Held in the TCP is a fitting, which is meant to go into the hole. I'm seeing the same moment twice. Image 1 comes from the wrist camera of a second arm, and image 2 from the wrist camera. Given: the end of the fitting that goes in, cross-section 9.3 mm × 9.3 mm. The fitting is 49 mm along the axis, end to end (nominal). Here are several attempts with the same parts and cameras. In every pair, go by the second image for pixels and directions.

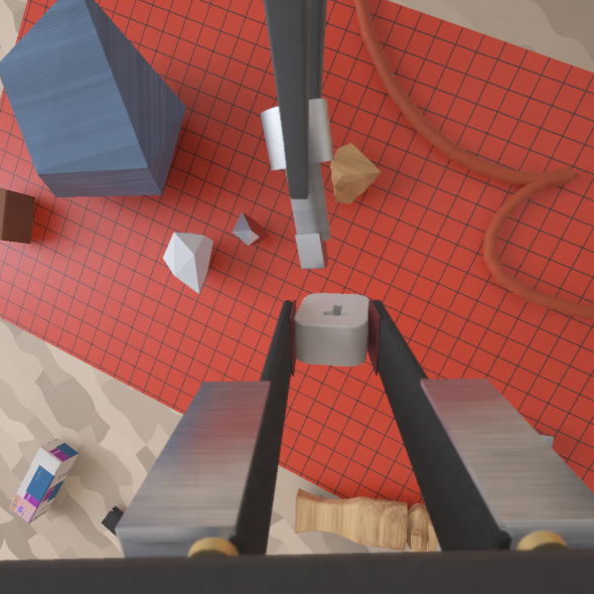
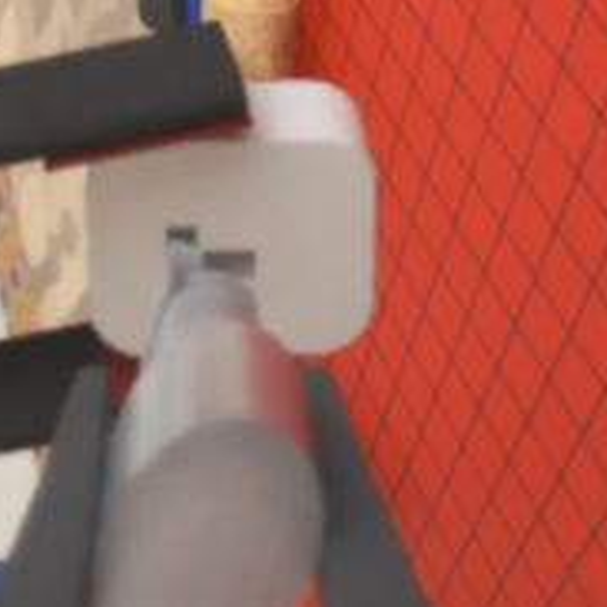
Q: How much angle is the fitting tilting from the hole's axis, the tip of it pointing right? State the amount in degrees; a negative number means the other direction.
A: 0

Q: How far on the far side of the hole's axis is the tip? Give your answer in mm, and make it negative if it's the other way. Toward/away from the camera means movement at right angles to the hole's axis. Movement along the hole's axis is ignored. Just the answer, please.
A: -6.3
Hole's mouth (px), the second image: [211, 265]
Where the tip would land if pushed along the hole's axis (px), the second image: [203, 213]

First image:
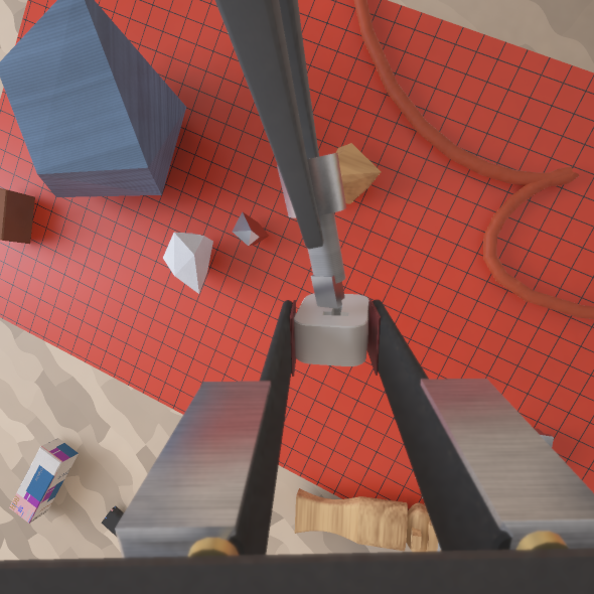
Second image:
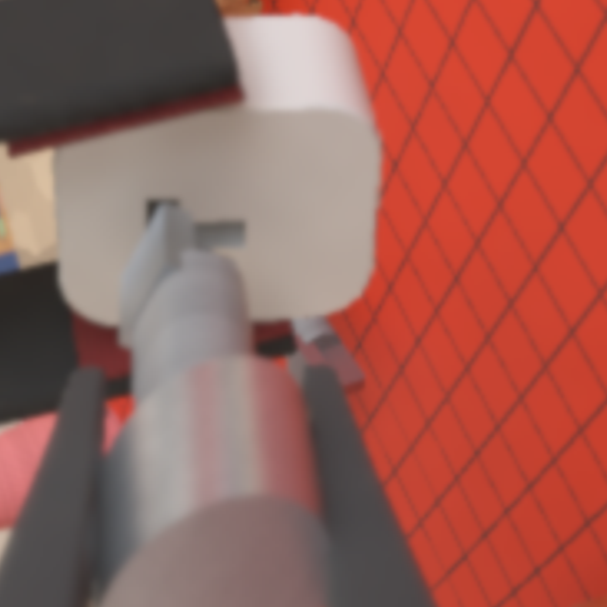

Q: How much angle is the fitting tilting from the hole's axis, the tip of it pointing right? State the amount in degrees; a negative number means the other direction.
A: 0

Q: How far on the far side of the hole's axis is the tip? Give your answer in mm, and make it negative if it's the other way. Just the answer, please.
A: -0.7
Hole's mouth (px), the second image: [196, 236]
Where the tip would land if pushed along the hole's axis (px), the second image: [183, 232]

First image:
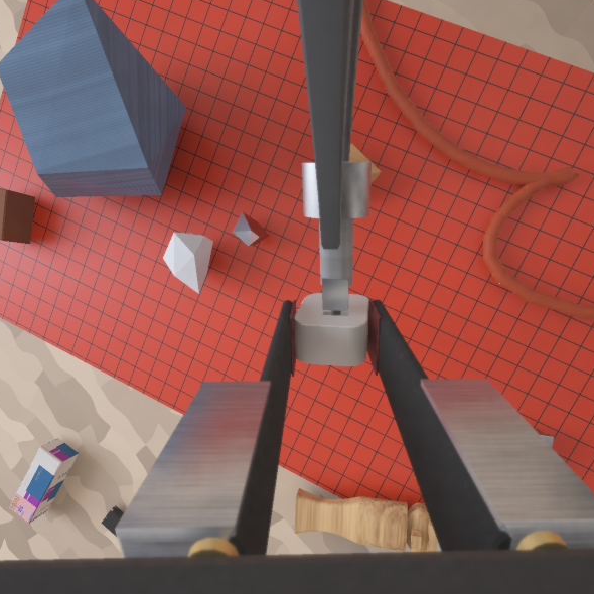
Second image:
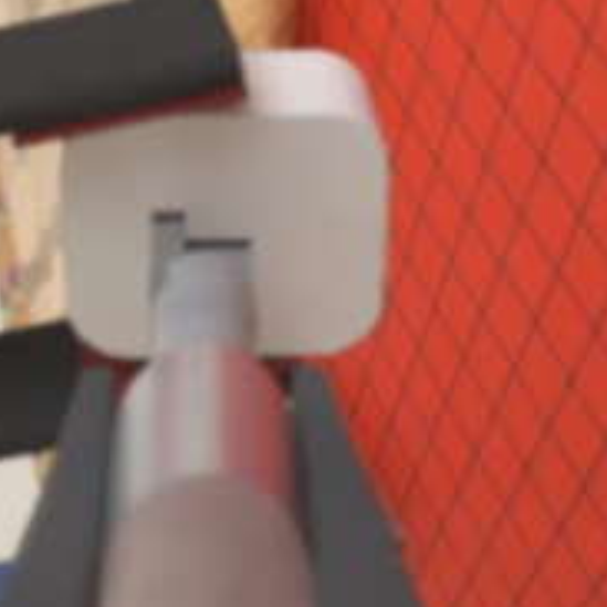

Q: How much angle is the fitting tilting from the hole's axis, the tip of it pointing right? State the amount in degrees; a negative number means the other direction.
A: 0

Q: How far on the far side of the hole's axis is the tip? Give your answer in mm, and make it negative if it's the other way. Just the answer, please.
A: 0.0
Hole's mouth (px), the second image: [202, 255]
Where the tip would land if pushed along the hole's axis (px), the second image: [202, 255]

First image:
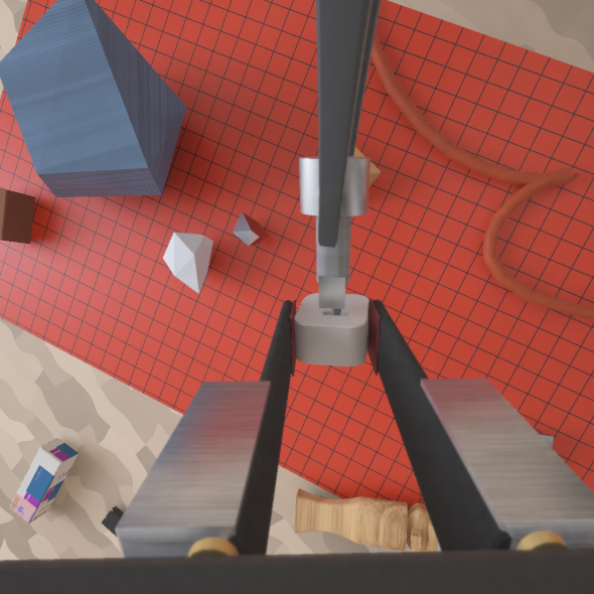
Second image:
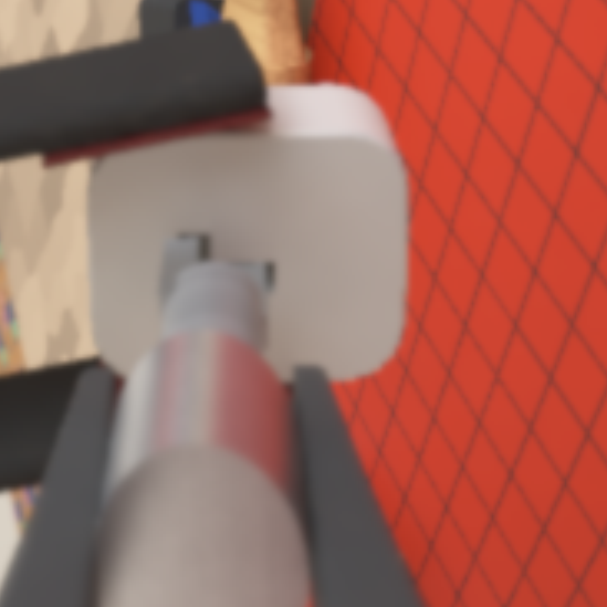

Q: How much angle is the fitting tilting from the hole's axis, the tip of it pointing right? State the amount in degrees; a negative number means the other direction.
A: 2

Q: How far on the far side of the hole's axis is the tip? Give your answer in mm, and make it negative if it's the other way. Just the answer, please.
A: -1.4
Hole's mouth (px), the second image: [226, 278]
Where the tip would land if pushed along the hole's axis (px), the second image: [216, 266]
